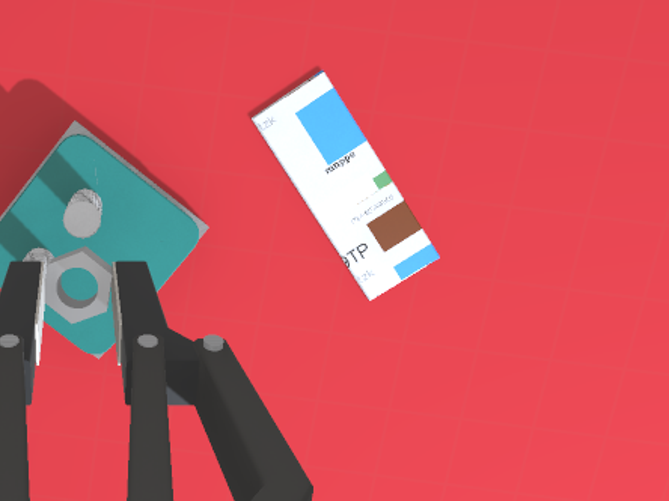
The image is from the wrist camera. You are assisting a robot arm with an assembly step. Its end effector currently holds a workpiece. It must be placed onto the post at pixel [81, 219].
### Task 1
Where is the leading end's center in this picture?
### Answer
(80, 280)

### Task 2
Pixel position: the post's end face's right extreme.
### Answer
(100, 220)

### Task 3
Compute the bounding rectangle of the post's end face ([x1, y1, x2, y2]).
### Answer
[63, 201, 100, 238]

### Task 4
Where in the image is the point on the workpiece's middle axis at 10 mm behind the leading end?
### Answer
(77, 288)

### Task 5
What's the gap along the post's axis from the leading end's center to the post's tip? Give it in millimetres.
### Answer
Can't tell exactly when looking along the axis: roughly 0 to 13 mm. A look from the side would settle it.

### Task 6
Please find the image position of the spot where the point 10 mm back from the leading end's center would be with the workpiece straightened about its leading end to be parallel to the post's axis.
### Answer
(79, 288)

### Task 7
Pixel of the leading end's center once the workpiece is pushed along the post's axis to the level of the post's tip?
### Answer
(80, 279)

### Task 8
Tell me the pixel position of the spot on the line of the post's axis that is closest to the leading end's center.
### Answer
(81, 220)

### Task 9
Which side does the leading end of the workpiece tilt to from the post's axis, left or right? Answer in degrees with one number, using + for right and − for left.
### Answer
3.8

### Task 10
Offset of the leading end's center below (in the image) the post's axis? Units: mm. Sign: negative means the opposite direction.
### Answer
18.8

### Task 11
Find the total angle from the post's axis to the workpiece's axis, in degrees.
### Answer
3.9 deg
